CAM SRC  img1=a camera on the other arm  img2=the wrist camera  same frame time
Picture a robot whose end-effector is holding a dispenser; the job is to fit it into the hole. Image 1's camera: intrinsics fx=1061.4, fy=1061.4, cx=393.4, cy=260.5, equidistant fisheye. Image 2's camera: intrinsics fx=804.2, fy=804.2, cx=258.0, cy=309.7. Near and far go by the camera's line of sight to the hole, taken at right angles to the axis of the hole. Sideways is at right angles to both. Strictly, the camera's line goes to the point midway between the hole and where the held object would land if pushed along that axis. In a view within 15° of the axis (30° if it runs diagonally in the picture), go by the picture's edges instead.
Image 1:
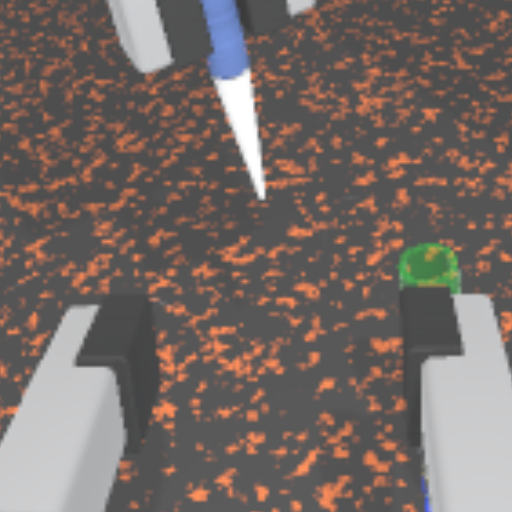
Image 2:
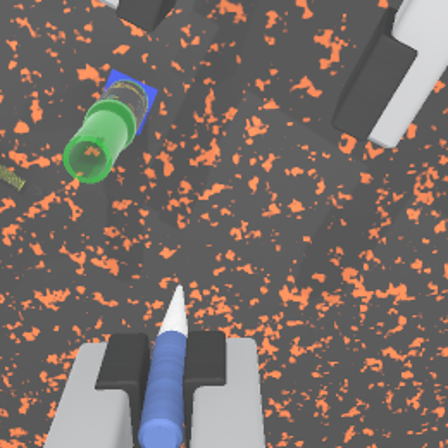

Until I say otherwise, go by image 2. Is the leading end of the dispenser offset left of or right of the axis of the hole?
right
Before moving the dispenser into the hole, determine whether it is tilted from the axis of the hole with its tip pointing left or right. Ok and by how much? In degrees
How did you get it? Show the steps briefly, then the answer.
Tip at (179, 287)
50 mm back along its center line: (168, 376)
If it were straight, that would be at (167, 376)
The difference has a component of 0.8 px right
At about 4.67 px/mm, that's 0.8 / 4.67 = 0.2 mm
Its back end leans asin(0.2 / 50) = 0° that way
Answer: 0°
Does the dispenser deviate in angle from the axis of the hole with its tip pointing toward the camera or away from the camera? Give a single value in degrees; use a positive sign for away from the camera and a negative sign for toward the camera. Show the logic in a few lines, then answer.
Tip at (179, 287)
50 mm back along its center line: (168, 376)
If it were straight, that would be at (167, 376)
The difference has a component of 0.2 px away from the camera
At about 4.15 px/mm, that's 0.2 / 4.15 = 0.0 mm
Its back end leans asin(0.0 / 50) = 0° that way
Answer: 0
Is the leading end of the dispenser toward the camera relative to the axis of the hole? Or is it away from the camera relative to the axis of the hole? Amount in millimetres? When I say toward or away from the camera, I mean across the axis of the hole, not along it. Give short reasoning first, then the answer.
Image 2: tip at (179, 287), hole at (87, 159)
Image 1: tip at (262, 196), hole at (427, 264)
Let g be the gap along the axis, d the offset away from image 2's camera, and s the offset to the right in image 2
s ≈ 33.6 mm
In image 2 it looks 14.5 mm out along the axis: 0.28 g + 0.92 d - 0.26 s = 14.5
In image 1 it looks 19.6 mm out along the axis: 0.72 g + 0.69 d - 0.05 s = 19.6
Solving: g = 7.6 mm, d = 23.0 mm
Answer: away, 23.0 mm
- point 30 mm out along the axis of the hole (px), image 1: (414, 154)
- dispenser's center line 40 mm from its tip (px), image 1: (225, 48)
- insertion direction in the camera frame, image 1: [0.11, 0.71, 0.69]
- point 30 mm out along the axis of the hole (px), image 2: (66, 190)
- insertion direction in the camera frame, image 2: [-0.04, -0.40, 0.91]
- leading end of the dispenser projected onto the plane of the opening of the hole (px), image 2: (181, 277)
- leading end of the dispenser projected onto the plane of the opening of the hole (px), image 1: (268, 220)
